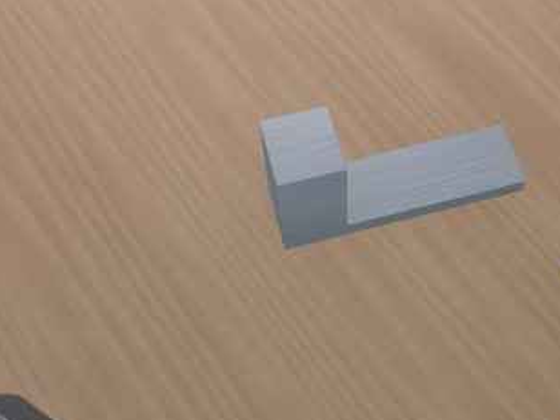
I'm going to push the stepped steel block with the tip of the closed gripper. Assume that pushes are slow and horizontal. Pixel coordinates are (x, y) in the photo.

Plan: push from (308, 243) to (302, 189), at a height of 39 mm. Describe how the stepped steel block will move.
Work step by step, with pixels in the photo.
In the photo, it goes mostly up.
The center of mass is at (343, 179). Projected to the push's height, it's at (343, 166).
The push's line passes left of the center of mass.
Pushing up, left of the center of mass, turns it clockwise.
Answer: It slides, and turns clockwise by about 15° (seen from above).
